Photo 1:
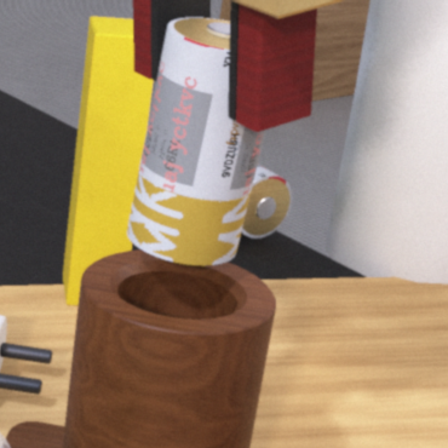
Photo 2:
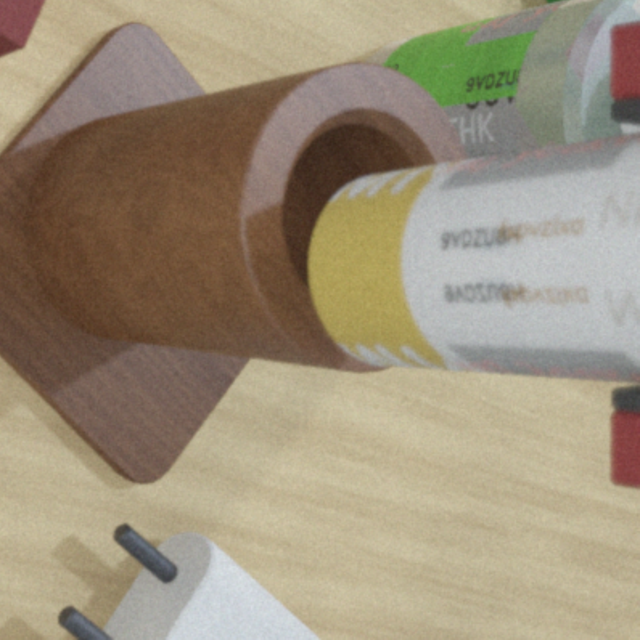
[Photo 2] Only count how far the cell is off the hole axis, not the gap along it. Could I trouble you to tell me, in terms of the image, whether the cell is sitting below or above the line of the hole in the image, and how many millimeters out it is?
Below, 7.4 mm

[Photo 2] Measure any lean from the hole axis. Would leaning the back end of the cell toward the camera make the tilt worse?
Yes

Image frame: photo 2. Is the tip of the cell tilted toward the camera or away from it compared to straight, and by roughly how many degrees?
Away from the camera, 3°

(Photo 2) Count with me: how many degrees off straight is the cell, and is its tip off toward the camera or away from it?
3 degrees, away from the camera.

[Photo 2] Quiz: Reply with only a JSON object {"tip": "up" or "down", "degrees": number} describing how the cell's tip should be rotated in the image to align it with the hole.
{"tip": "up", "degrees": 3}

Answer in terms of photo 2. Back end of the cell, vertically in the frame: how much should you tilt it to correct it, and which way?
3°, down

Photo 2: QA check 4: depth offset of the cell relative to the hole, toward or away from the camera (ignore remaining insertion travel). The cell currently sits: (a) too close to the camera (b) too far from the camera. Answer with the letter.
a

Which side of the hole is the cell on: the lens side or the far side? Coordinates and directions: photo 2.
the lens side

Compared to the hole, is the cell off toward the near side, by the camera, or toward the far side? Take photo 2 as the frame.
Toward the near side, 5.1 mm.
